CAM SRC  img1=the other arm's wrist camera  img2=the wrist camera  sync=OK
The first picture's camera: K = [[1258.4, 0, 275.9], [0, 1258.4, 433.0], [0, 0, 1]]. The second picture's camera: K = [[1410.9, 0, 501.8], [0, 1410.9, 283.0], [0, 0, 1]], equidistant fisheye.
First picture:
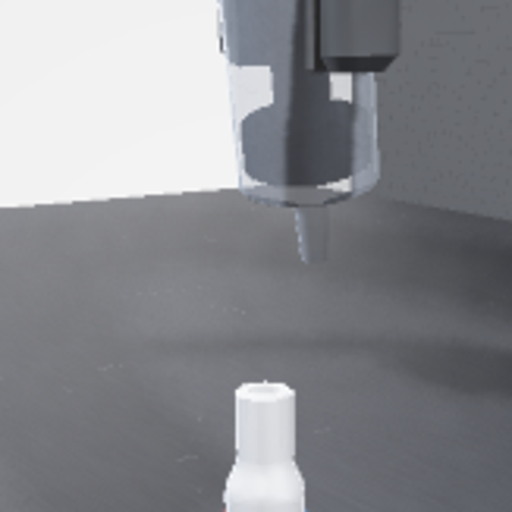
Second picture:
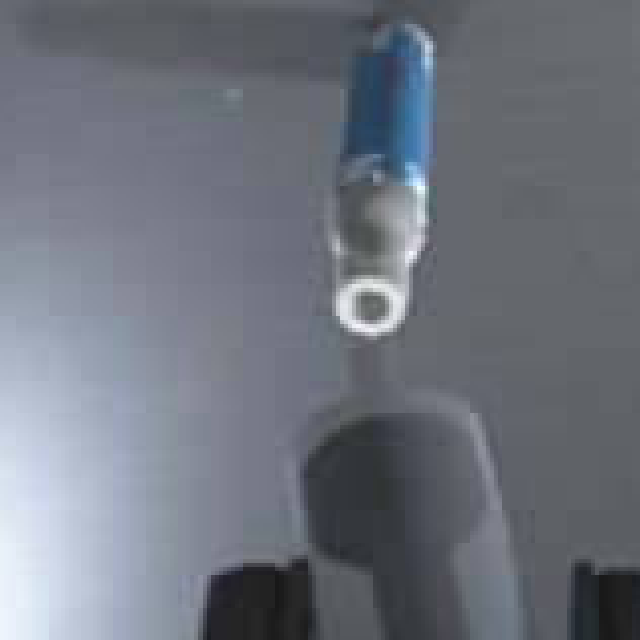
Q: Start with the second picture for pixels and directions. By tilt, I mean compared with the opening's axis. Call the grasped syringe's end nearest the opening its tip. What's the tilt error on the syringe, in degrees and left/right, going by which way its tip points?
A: 13° left

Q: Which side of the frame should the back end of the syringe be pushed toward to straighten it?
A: Left

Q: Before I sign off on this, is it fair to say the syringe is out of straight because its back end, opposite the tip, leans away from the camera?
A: Yes

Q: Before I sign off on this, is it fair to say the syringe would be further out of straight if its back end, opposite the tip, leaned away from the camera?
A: Yes

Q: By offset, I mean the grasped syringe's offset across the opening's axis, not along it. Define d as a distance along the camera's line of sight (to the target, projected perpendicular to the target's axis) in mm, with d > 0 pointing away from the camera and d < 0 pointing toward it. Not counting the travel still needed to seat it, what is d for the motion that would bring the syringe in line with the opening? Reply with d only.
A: 8

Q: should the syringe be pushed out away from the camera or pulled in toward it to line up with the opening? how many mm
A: pushed out away from the camera, 8 mm
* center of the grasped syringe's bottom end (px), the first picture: (315, 258)
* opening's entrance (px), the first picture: (264, 389)
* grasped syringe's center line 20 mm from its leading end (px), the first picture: (304, 124)
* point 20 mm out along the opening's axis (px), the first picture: (263, 253)
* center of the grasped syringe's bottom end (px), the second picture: (363, 357)
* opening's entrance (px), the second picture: (369, 307)
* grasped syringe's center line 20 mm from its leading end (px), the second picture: (398, 513)
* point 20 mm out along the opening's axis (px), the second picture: (359, 420)
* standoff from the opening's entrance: 19 mm
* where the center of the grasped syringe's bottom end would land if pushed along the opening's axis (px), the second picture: (372, 253)
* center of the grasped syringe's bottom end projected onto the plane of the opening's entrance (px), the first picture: (314, 384)

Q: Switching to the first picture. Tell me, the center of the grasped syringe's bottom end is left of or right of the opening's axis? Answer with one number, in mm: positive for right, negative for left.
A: 7

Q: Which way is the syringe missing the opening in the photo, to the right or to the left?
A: It's missing it to the right.
